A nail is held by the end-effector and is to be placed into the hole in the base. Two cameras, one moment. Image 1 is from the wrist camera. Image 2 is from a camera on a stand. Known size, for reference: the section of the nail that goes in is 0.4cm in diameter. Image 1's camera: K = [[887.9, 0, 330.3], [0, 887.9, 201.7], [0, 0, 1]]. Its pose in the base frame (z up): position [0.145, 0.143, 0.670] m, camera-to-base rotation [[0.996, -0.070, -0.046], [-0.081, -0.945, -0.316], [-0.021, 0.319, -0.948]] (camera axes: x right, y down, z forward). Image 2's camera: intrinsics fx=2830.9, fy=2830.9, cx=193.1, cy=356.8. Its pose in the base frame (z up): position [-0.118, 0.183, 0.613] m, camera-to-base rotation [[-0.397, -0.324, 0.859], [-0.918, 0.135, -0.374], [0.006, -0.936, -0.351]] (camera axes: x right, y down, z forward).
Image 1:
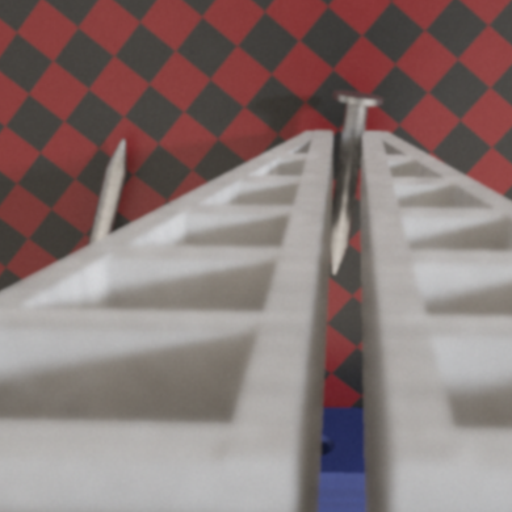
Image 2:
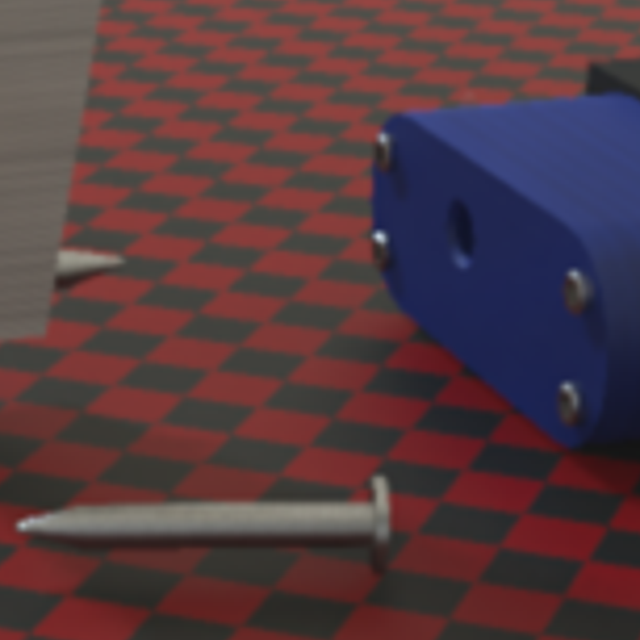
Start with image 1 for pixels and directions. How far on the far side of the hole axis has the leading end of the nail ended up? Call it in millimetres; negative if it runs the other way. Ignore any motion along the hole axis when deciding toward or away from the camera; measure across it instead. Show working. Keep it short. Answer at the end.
Image 1: leading end at (334, 273), hole at (316, 445)
Image 2: leading end at (123, 261), hole at (460, 233)
Let g be the gap along the axis, d the offset away from image 1's camera, and s the offset to the right in image 1
s ≈ 3.2 mm
In image 1 it looks 30.1 mm out along the axis: 0.83 g + 0.56 d - 0.01 s = 30.1
In image 2 it looks -0.5 mm across the axis (down is positive): 0.95 d - 0.31 s = -0.5
Solving: g = 36.0 mm, d = 0.5 mm
Final answer: 0.5
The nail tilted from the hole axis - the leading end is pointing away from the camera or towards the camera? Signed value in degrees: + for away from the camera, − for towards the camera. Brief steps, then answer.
If it were straight, the nail would be seen about 67° from end-on
It's seen about 71° from end-on
Its rear end leans 71 - 67 = 4° away from the camera, so its leading end points towards the camera
Final answer: -4
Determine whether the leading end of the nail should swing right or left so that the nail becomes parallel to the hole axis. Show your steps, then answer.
Leading end at (334, 273)
30 mm back along its center line: (356, 111)
If it were straight, that would be at (335, 112)
The difference has a component of 20.4 px right
At about 5.8 px/mm, that's 20.4 / 5.8 = 3.5 mm
Its rear end leans asin(3.5 / 30) = 7° that way, so its leading end points left
Final answer: right
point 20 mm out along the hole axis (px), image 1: (316, 353)
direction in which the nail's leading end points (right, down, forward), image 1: [-0.13, 0.96, 0.25]
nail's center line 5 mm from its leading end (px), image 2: (75, 267)
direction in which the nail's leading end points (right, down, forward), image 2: [0.98, -0.13, 0.16]
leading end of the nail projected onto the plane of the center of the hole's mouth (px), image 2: (447, 229)
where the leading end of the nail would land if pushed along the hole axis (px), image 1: (332, 443)
